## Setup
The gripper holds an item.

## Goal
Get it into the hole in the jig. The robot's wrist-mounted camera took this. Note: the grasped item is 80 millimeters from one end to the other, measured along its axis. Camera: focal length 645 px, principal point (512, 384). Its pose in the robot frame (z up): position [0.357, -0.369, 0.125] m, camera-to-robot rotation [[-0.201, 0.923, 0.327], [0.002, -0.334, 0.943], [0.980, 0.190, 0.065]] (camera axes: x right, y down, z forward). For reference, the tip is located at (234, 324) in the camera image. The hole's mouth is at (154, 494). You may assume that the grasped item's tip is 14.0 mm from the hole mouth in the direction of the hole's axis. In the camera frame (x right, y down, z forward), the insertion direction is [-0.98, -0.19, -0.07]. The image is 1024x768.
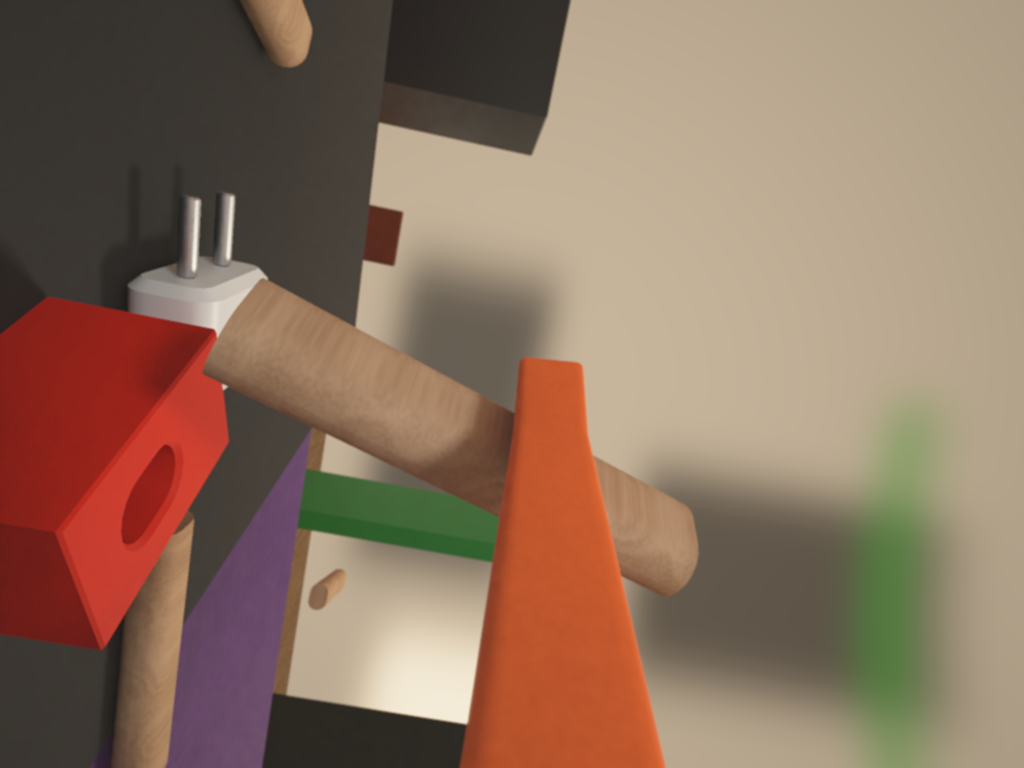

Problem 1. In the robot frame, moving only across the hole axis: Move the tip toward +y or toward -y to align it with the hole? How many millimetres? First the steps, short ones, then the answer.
Move toward the bottom of the picture ≈ 27.6 mm, along [0.89, -0.46, 0.00]
Move further from the camera ≈ 21.9 mm, along [0.46, 0.89, 0.00]
y: 27.6 × -0.46 + 21.9 × 0.89 = 6.8 mm
=> +y, 6.8 mm

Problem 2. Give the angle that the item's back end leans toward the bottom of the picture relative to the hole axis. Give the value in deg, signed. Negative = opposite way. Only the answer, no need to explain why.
15

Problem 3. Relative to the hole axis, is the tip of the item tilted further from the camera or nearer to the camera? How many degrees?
Nearer, 15°

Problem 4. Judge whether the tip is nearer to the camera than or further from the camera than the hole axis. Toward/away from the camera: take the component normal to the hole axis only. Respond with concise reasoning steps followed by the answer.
Tip at (234, 324), hole at (154, 494)
Gap along the axis ≈ 14.0 mm
Pushed straight in, it lands at (134, 305)
Its miss has a component of 68.0 px nearer to the camera
Scale that way ≈ 3.11 px/mm
Offset = 68.0 / 3.11 = 21.9 mm
=> Nearer

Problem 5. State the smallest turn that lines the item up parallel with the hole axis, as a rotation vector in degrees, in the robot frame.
[6, -20, 0]

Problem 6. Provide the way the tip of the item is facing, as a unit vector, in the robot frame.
[-0.35, -0.10, -0.93]
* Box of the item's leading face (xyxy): [202, 278, 263, 374]
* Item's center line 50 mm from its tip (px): (528, 475)
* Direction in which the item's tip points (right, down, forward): [-0.84, -0.46, -0.27]
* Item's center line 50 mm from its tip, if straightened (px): (577, 391)
